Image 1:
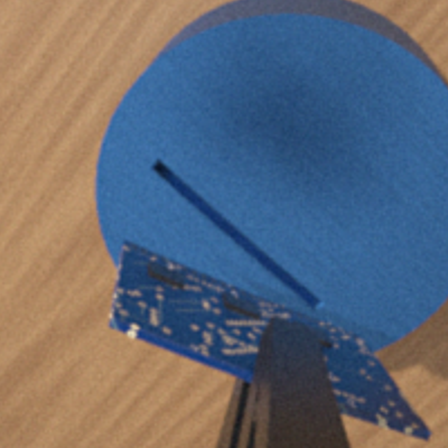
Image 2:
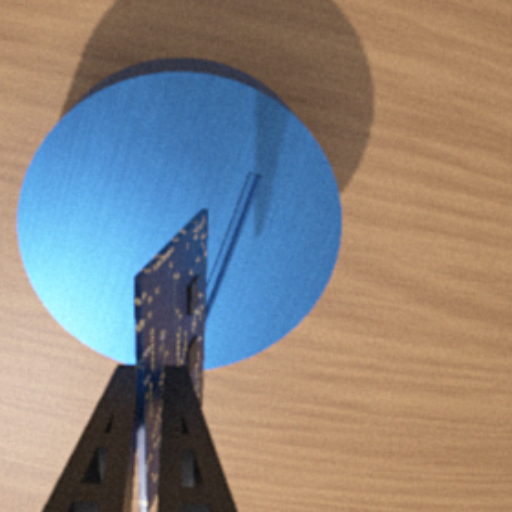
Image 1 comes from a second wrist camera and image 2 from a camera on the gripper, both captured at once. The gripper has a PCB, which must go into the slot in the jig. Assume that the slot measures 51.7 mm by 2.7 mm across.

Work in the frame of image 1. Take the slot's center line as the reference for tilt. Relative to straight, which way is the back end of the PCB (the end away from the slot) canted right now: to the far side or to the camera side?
Camera side
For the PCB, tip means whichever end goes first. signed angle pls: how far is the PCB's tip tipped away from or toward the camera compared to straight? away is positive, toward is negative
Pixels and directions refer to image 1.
+15.1°
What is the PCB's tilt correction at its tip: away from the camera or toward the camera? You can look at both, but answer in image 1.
The tip needs 15.1° toward the camera.
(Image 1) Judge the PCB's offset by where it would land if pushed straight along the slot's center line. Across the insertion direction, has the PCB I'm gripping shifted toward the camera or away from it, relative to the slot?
It has shifted toward the camera.
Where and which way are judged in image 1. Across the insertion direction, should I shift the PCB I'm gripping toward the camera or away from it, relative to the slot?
I should shift it away from the camera.
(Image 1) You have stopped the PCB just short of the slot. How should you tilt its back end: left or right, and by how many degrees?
Left, 9.3°
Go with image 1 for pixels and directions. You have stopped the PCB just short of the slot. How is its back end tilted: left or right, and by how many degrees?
Right, 9.3°
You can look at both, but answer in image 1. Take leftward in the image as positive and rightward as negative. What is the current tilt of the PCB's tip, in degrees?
9.3°
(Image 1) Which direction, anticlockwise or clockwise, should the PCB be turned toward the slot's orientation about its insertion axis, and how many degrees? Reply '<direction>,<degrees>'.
clockwise,17.6
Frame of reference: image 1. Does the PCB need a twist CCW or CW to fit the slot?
It needs a 17.6° twist CW.
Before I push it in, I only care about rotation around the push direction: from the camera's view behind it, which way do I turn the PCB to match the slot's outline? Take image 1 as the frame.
Clockwise
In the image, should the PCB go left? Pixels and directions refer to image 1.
Yes
